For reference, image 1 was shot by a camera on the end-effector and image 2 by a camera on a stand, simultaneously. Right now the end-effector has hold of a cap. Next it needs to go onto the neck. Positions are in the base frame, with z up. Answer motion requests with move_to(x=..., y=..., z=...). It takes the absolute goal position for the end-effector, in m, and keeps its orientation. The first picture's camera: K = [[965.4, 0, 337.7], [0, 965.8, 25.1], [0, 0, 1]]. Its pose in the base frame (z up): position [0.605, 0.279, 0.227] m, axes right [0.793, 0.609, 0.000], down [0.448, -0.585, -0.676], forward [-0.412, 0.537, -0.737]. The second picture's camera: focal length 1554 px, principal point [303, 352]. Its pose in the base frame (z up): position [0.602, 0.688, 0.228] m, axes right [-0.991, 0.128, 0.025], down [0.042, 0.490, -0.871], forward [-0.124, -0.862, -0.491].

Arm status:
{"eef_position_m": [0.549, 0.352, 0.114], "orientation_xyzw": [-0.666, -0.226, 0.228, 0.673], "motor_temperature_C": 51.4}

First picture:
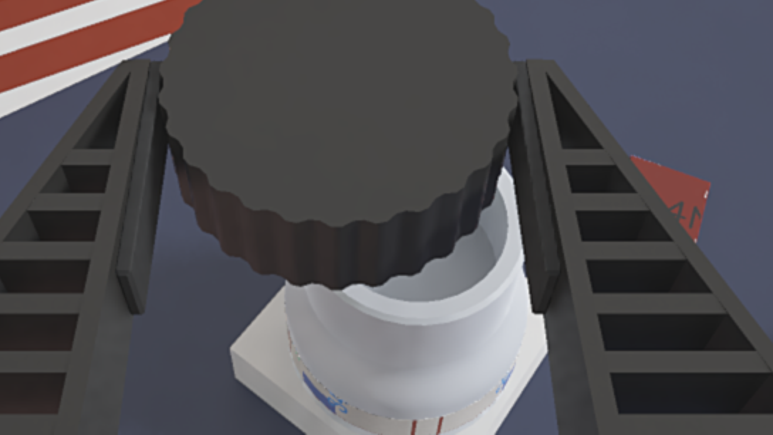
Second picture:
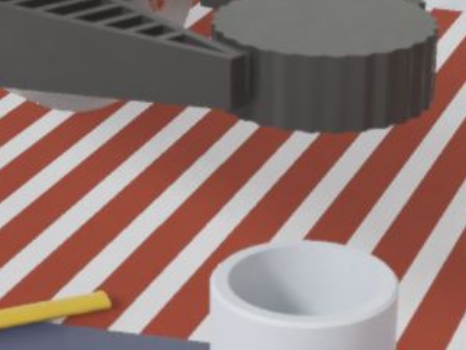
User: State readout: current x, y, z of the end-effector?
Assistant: [0.549, 0.352, 0.114]
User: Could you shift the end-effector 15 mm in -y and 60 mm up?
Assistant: move_to(x=0.549, y=0.337, z=0.174)
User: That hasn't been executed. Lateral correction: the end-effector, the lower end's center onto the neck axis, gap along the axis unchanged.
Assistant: move_to(x=0.554, y=0.369, z=0.114)
